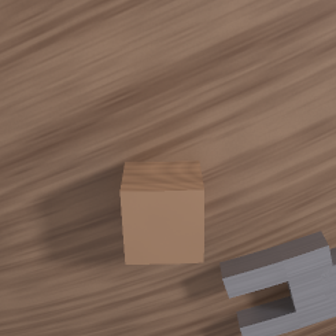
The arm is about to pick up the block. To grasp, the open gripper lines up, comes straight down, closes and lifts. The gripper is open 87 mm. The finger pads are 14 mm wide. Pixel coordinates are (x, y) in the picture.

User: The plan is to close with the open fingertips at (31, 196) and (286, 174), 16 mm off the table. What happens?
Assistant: It's held firmly, and lifts cleanly.
